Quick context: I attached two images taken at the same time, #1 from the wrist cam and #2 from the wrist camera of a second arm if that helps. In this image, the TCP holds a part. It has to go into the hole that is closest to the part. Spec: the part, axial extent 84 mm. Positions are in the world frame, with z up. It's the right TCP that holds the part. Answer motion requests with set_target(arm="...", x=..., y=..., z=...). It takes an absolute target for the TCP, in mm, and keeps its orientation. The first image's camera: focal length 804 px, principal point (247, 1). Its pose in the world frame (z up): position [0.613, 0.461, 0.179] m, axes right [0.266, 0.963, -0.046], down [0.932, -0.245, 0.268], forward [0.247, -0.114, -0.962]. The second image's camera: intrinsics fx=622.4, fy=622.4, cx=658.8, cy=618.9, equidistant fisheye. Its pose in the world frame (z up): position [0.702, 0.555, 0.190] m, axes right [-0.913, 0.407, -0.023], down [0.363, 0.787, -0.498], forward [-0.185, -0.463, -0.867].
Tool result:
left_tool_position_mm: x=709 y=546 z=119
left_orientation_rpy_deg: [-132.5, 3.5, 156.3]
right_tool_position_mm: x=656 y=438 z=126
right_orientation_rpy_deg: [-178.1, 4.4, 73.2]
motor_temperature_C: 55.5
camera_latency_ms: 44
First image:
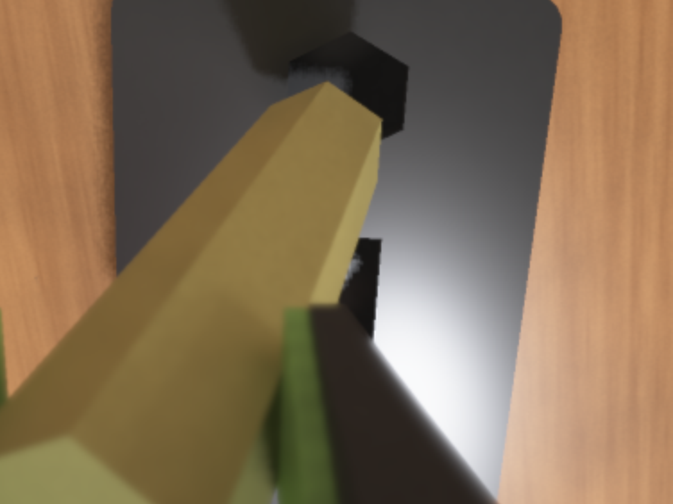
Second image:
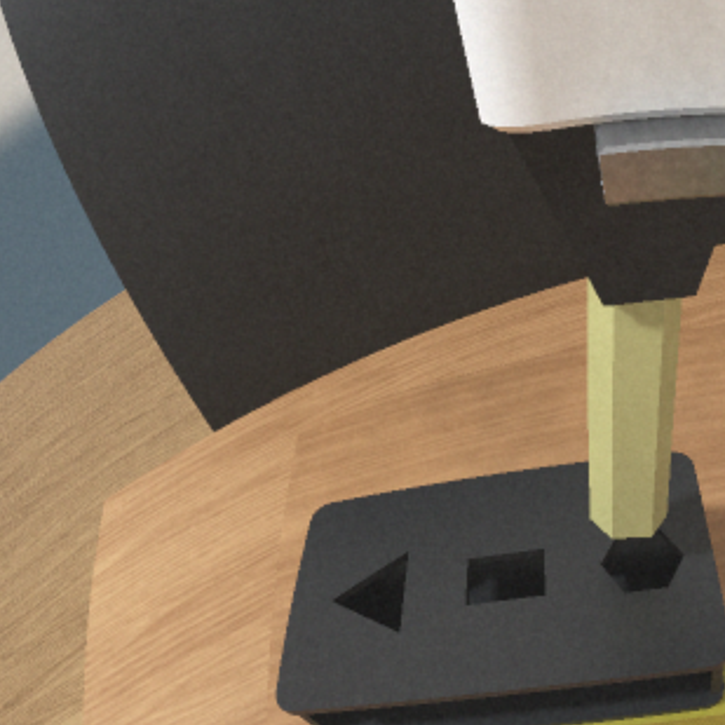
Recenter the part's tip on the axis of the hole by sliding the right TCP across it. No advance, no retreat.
set_target(arm="right", x=655, y=443, z=126)
